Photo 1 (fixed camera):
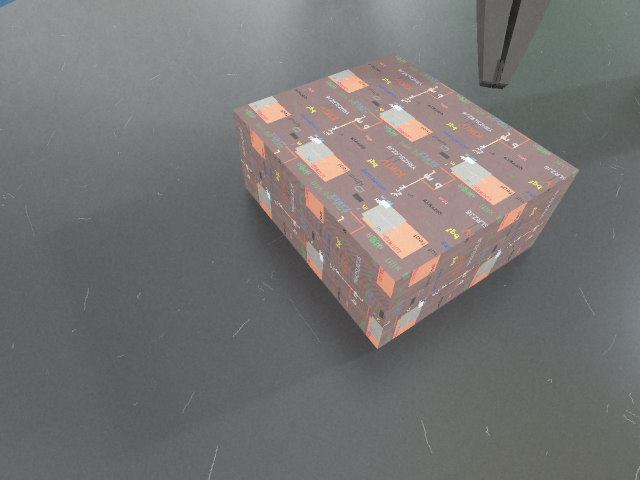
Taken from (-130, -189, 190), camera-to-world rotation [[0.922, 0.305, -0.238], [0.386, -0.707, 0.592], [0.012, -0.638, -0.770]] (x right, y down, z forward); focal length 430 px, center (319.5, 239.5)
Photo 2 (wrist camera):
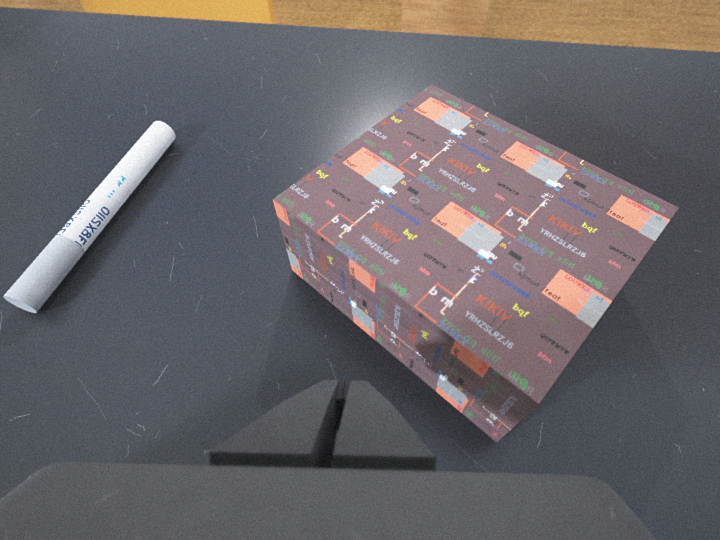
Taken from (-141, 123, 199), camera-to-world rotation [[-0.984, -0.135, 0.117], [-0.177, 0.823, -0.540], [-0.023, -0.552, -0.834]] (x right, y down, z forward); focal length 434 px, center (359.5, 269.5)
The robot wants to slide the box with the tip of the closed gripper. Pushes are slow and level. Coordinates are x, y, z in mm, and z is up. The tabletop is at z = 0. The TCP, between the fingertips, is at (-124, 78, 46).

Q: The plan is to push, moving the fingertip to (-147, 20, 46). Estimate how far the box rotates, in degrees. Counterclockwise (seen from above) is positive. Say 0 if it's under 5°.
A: 0
